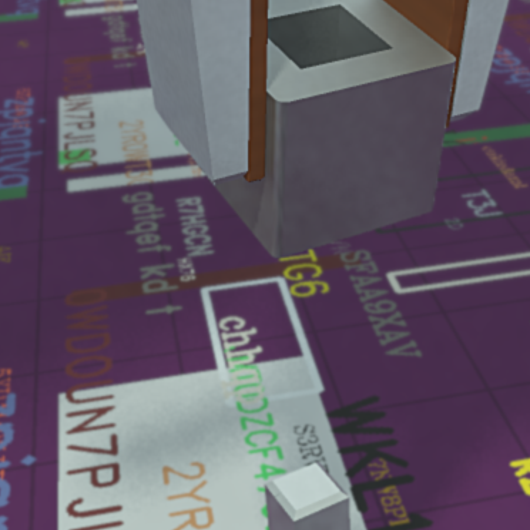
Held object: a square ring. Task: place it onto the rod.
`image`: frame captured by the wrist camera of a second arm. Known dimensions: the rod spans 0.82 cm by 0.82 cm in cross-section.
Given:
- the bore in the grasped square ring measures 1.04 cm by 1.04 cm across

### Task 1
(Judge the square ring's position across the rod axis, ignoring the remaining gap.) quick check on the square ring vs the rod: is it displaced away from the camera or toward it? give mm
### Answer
away from the camera, 3.2 mm
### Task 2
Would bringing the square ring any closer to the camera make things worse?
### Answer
No
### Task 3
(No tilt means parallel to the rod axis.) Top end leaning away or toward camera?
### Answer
toward
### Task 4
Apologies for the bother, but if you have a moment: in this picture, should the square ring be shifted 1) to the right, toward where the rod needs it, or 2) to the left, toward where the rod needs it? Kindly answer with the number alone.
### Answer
2
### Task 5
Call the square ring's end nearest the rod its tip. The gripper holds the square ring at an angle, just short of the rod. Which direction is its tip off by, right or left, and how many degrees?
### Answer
Left, 5 degrees
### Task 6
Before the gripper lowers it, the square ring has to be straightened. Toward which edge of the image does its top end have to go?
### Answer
Left
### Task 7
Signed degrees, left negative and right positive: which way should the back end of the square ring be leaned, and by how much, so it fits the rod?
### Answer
-5°
